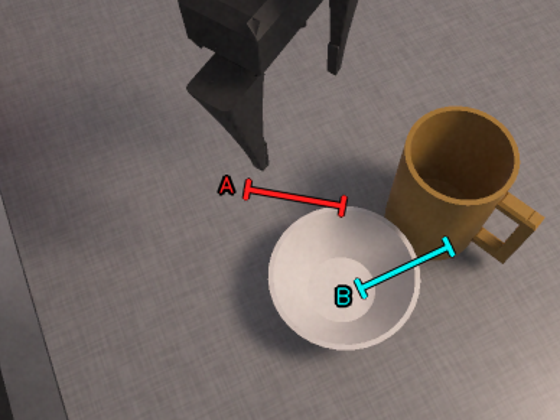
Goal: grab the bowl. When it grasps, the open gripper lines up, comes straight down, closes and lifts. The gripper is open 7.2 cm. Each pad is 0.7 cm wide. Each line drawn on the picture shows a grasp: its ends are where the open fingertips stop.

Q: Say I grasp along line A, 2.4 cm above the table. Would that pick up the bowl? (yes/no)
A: no
